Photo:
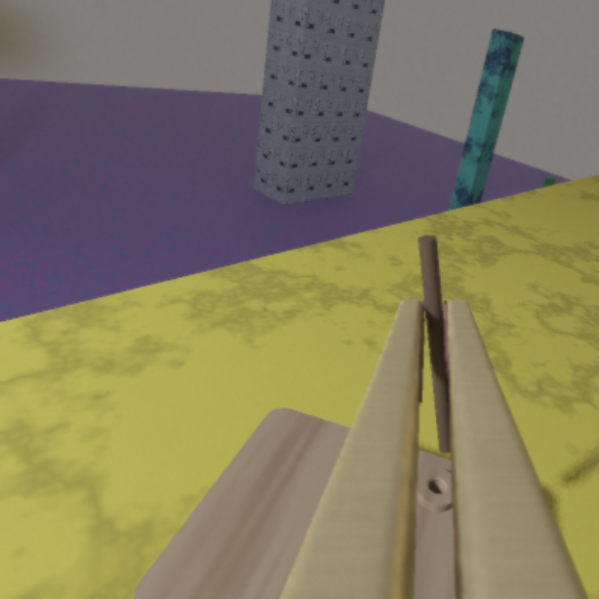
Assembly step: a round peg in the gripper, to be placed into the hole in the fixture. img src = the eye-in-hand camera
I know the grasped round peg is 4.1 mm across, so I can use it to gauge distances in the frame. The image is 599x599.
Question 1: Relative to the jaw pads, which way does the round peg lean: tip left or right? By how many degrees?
5° right
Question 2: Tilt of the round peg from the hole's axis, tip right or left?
right
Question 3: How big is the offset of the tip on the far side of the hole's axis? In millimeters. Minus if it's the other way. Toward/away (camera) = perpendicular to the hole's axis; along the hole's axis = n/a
0.6
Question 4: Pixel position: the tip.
(447, 447)
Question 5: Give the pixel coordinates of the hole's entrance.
(437, 485)
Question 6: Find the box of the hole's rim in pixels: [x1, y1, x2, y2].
[429, 478, 445, 492]
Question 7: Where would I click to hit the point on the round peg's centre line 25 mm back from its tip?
(438, 359)
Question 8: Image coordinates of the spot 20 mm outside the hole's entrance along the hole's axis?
(455, 424)
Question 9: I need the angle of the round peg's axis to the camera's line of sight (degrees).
50
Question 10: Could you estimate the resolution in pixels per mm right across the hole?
4.0
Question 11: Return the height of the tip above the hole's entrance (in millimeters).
11.9
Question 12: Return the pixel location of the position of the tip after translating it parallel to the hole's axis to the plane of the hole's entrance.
(436, 483)
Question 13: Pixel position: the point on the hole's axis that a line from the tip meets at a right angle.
(448, 450)
